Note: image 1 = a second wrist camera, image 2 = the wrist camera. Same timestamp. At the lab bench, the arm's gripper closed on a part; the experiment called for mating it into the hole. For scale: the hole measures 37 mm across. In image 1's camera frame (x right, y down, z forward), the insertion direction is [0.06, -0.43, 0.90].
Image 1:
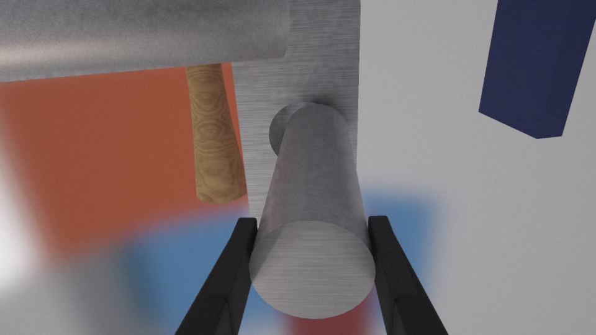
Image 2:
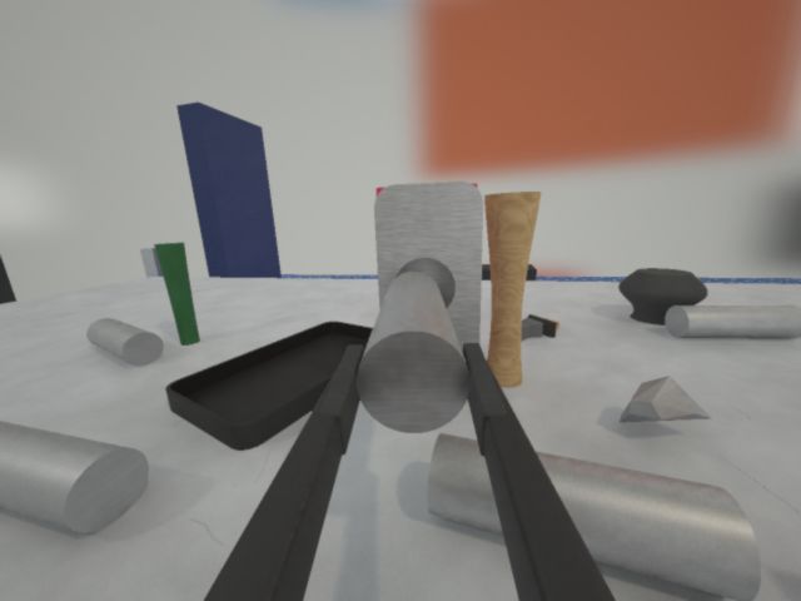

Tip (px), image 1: (316, 134)
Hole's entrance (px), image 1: (304, 136)
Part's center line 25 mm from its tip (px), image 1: (315, 155)
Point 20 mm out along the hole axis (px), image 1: (302, 151)
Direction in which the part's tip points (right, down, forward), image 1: [0.06, -0.43, 0.90]
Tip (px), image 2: (413, 298)
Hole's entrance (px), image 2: (424, 288)
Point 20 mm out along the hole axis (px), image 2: (425, 296)
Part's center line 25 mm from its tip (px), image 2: (413, 310)
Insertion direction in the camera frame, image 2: [0.04, -0.25, 0.97]
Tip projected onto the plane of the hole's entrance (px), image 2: (413, 294)
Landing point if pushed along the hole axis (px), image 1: (316, 129)

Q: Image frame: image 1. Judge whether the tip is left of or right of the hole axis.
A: Right

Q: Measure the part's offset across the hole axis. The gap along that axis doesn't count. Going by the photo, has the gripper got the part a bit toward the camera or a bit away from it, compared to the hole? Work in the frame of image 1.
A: A bit toward the camera, 4.5 mm.

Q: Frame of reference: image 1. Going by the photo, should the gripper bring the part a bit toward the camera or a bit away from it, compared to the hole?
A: A bit away from the camera, 4.5 mm.

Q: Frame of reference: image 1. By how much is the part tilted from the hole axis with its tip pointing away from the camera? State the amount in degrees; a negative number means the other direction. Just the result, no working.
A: 0
